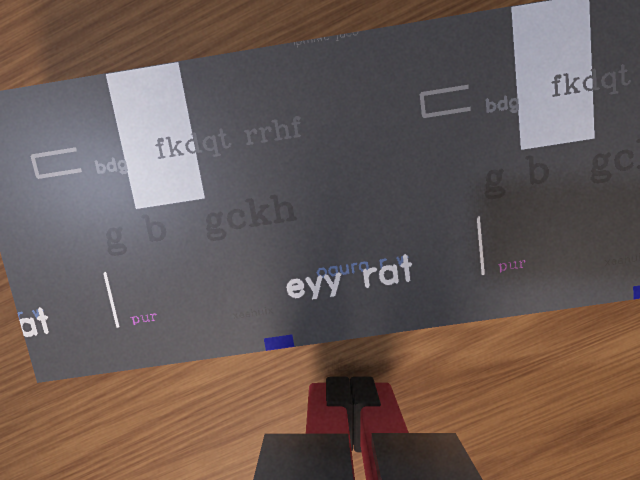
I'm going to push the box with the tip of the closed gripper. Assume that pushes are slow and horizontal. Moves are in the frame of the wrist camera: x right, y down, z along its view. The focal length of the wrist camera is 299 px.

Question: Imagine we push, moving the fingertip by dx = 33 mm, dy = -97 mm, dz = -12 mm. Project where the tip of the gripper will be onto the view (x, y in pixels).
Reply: [449, 135]

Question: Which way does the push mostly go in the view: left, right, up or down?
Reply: up

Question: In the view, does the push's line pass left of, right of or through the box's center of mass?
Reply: Right of it

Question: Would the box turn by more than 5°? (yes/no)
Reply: yes

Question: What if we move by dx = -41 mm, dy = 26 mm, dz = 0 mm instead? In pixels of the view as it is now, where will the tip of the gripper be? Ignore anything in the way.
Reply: [243, 465]
